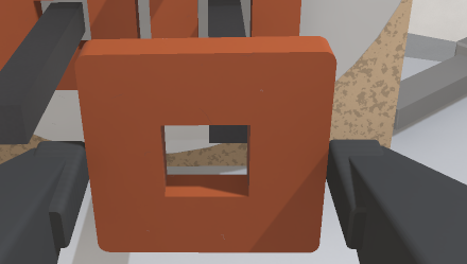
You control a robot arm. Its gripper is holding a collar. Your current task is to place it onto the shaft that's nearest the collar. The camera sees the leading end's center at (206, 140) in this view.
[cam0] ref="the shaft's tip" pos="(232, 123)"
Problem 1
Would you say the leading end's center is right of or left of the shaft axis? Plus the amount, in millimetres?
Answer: left, 5.1 mm
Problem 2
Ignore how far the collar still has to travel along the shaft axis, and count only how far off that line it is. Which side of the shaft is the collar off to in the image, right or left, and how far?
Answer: Left, 5.1 mm
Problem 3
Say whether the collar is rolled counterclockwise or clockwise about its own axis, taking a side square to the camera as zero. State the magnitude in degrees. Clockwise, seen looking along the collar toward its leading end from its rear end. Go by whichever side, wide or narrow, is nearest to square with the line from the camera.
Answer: counterclockwise, 1°
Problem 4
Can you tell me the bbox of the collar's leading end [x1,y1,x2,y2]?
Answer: [81, 34, 329, 228]
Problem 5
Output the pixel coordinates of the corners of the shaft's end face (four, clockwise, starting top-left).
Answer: (208, 103), (256, 102), (255, 143), (209, 143)
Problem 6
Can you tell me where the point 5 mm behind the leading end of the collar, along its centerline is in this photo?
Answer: (206, 156)
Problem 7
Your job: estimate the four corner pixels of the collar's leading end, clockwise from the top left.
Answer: (81, 38), (329, 34), (312, 228), (104, 228)
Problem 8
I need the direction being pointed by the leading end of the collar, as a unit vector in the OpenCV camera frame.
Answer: [0.04, -0.44, 0.90]
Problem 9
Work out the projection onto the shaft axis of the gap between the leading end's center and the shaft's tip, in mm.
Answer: 6.3 mm
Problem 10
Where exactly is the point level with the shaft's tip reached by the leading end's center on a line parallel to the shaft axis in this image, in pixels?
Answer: (206, 122)
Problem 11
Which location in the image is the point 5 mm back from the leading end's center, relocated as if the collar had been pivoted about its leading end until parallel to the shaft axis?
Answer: (206, 156)
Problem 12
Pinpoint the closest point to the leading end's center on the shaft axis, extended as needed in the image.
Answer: (233, 141)
